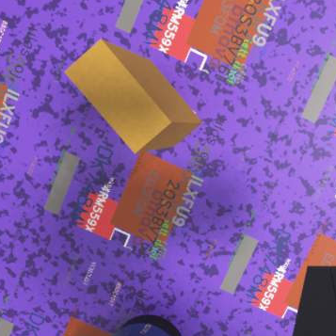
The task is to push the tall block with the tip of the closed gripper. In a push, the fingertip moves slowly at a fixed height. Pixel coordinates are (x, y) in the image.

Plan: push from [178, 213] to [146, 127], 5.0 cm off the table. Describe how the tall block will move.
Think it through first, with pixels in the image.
In the image, it goes mostly up.
The center of mass is at [143, 101]. Projected to the push's height, it's at [136, 100].
The push's line passes through the center of mass.
Pushing up, through the center of mass, slides it with almost no turn.
Answer: It slides along with almost no turn.
